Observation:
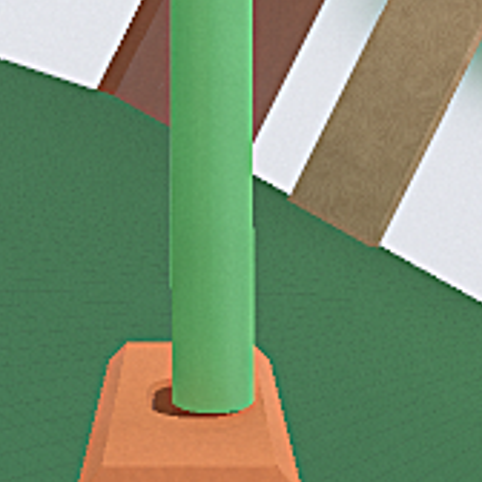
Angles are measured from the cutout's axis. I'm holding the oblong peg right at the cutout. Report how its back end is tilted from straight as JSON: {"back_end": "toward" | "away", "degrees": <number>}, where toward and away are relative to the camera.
{"back_end": "toward", "degrees": 3}
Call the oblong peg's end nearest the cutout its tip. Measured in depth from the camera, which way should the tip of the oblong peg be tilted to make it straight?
Toward the camera
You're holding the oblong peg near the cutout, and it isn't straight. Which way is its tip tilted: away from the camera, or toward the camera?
away
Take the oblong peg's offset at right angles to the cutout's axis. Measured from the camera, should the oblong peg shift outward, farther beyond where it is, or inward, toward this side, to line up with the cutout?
Outward
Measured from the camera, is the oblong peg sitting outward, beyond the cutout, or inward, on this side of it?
Inward
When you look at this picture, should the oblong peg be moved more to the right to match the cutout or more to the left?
left
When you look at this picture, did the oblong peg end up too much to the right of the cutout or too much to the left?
right
